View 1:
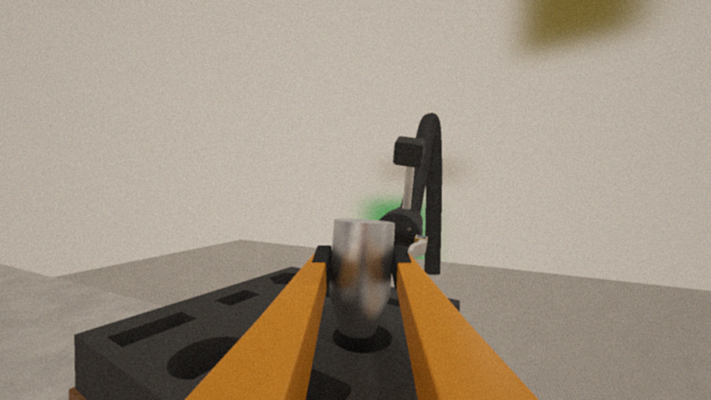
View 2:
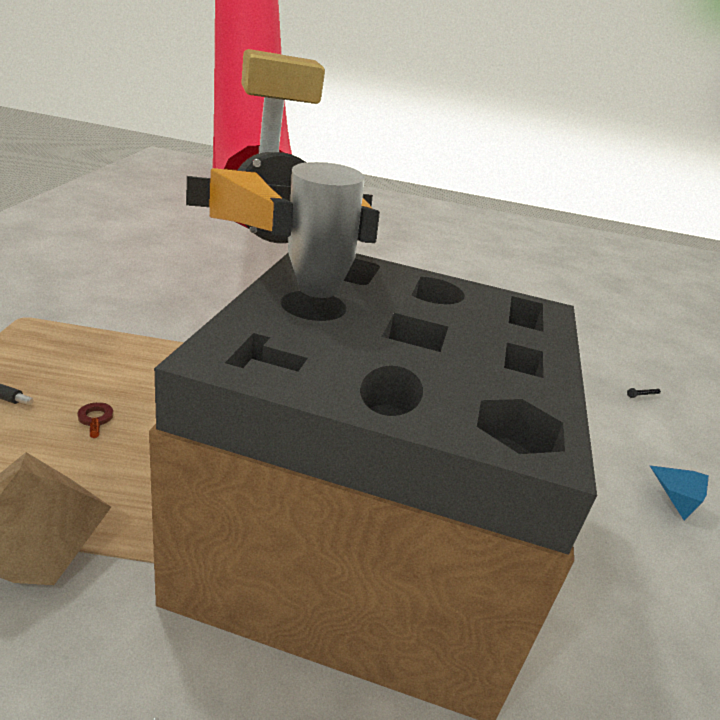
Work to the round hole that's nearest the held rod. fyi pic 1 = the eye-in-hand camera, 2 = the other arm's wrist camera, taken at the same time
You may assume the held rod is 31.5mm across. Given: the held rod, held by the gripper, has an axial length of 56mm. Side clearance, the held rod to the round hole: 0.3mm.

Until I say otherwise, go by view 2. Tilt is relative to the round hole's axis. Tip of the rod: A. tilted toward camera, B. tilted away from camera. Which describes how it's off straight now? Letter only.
B
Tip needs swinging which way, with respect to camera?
Toward the camera.
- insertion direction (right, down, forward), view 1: [-0.02, 1.00, 0.03]
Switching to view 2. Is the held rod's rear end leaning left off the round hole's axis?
yes
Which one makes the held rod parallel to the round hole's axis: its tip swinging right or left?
left
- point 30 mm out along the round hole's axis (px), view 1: [363, 280]
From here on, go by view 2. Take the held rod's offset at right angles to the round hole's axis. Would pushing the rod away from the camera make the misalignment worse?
Yes
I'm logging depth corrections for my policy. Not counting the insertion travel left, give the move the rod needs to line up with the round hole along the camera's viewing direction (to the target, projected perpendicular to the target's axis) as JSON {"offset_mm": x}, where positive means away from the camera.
{"offset_mm": -5.9}
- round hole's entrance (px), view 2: [313, 305]
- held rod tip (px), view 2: [318, 288]
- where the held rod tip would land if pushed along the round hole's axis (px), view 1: [356, 341]
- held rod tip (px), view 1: [357, 329]
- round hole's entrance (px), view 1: [362, 336]
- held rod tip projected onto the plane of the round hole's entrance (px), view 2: [317, 300]
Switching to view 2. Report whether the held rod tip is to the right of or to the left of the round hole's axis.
right
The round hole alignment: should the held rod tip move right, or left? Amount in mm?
left, 1.5 mm
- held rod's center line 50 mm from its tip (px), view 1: [363, 232]
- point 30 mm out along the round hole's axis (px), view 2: [321, 246]
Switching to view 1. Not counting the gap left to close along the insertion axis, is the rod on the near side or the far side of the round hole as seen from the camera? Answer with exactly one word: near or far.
near
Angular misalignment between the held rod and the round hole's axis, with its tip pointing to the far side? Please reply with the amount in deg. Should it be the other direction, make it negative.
-2.6
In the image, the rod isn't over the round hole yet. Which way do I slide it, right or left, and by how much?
Right, 2.8 mm
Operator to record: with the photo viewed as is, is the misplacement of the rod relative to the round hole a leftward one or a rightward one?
Leftward
